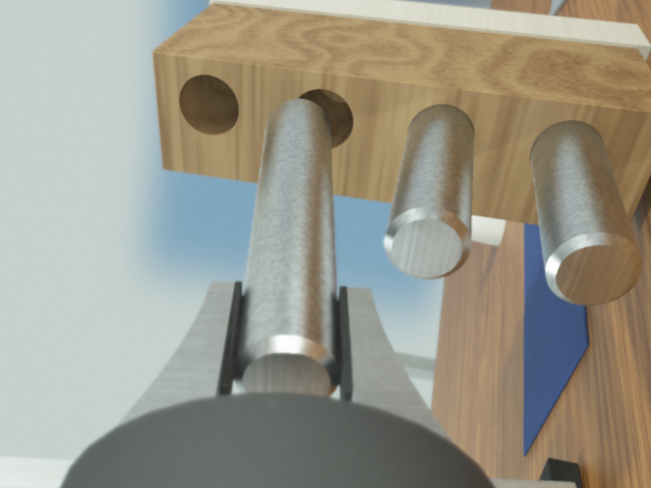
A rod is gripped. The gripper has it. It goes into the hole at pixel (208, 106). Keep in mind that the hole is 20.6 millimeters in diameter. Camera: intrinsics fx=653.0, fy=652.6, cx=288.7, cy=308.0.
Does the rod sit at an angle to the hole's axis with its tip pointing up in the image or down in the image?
Up

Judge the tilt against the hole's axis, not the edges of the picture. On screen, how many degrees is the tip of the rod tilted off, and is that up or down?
2°, up

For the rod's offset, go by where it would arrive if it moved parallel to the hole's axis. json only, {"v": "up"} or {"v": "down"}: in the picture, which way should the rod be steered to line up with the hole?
{"v": "up"}

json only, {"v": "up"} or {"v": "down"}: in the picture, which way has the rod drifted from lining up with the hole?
{"v": "down"}

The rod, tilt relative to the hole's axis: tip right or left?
Left

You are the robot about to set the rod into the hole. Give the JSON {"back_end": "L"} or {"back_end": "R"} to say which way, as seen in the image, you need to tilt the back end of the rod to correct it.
{"back_end": "L"}

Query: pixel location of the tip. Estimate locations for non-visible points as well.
[298, 127]

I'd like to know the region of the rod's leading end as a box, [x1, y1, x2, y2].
[272, 102, 324, 151]

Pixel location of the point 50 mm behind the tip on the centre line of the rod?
[294, 213]

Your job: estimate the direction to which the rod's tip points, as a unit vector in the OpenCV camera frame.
[0.03, -0.65, 0.76]

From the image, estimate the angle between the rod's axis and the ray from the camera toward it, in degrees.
25°

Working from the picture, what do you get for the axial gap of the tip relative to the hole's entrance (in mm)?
7.8 mm

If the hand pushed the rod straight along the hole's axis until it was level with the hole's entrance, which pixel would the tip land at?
[303, 117]

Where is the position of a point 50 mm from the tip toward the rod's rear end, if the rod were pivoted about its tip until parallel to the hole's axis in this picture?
[255, 205]
